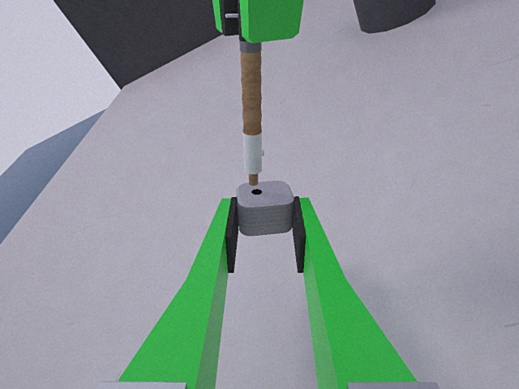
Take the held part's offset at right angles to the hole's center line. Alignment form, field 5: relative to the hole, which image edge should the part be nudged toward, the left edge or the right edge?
Right edge
